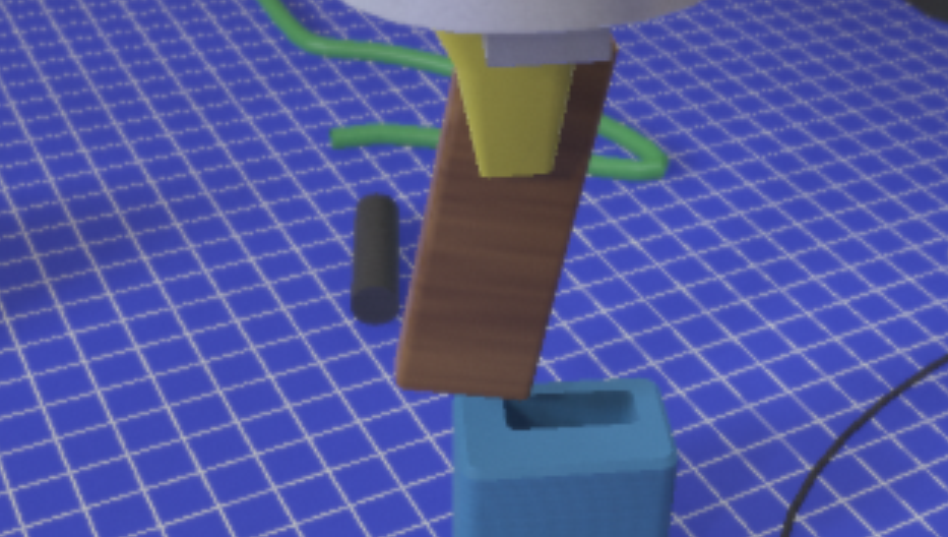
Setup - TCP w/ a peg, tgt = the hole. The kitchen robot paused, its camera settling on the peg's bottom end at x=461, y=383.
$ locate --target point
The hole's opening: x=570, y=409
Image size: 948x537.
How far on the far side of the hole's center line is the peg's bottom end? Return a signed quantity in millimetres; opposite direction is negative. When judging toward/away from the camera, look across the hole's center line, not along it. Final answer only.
-3

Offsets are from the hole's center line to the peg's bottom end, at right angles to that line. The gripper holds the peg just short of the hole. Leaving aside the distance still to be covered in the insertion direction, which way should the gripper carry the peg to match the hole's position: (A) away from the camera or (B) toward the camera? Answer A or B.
A

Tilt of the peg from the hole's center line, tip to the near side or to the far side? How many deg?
5 degrees to the near side

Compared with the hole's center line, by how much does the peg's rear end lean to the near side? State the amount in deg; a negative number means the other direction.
-5

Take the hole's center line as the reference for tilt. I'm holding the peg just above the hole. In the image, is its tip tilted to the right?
No

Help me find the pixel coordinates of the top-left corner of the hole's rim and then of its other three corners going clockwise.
x=501, y=396, x=631, y=389, x=640, y=423, x=506, y=430

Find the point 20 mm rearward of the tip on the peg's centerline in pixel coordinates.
x=480, y=298

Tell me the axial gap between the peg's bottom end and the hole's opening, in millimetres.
8

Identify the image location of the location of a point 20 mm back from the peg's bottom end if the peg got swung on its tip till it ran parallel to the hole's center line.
x=462, y=301

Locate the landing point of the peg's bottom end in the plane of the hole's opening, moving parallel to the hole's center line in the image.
x=461, y=415

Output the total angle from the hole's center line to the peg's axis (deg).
11
